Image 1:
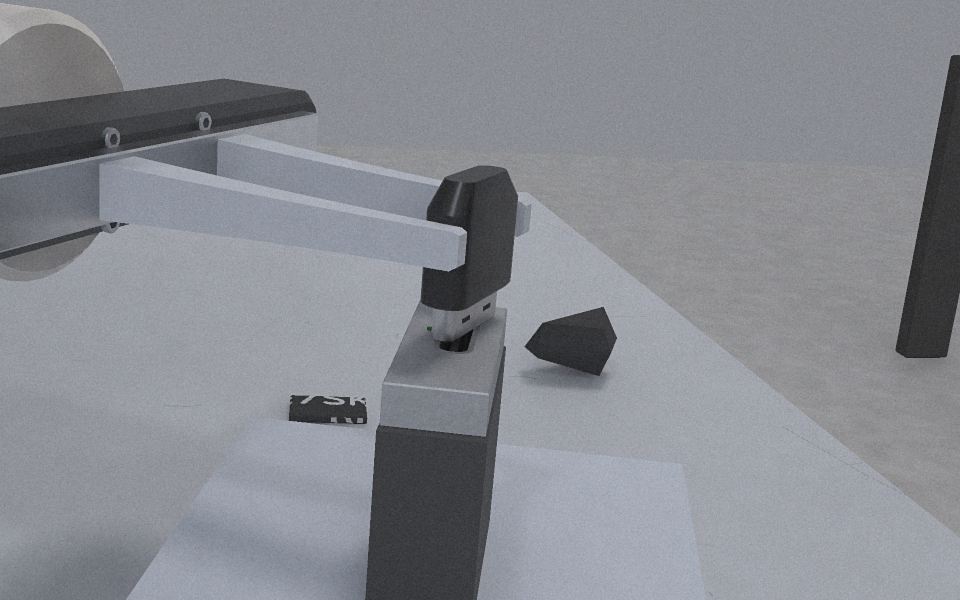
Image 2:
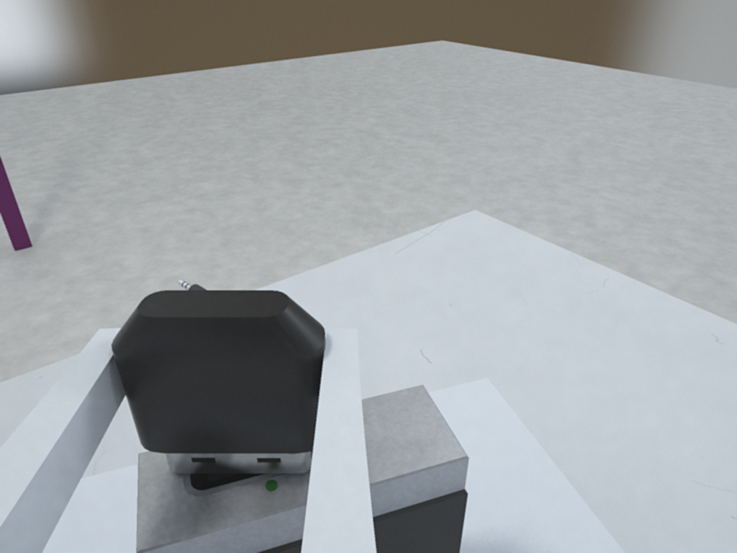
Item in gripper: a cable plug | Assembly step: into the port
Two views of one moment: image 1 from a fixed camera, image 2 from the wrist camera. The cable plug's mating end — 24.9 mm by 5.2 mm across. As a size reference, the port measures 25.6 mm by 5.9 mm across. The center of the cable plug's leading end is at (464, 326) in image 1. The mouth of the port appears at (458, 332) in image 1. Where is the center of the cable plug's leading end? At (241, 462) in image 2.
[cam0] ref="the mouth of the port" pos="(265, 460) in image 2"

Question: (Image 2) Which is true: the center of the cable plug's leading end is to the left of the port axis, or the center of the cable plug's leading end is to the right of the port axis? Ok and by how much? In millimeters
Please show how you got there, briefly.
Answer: Lower end at (241, 462), port at (265, 460)
Gap along the axis ≈ 0.2 mm
Pushed straight in, it lands at (242, 462)
Its miss has a component of 23.8 px to the left
Scale that way ≈ 5.91 px/mm
Offset = 23.8 / 5.91 = 4.0 mm
Answer: Left, 4.0 mm
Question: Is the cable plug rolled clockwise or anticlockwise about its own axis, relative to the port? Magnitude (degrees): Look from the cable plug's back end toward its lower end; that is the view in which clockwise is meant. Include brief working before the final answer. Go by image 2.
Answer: Across its lower end, its midline runs from (170, 461) to (313, 462)
Matched to the port, that would run from (167, 481) to (311, 443)
So it's rolled about 19° clockwise
Answer: Clockwise, 19 degrees
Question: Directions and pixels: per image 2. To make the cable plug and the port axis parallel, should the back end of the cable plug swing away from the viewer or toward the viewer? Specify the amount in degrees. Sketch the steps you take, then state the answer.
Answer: If it were straight, the cable plug would be seen about 42° from end-on
It's seen about 42° from end-on
Its back end leans 42 - 42 = 0°
Answer: 0 degrees
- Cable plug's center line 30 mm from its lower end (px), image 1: (475, 189)
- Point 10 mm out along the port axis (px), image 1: (462, 287)
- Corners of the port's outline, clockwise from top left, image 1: (450, 313), (477, 316), (466, 353), (437, 350)
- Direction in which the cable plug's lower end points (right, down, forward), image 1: [-0.08, 0.95, 0.29]
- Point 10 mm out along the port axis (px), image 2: (259, 418)
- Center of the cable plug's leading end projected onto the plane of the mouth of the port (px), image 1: (464, 327)
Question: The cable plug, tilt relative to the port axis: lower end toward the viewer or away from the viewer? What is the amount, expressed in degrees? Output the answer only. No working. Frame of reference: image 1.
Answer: 0 degrees
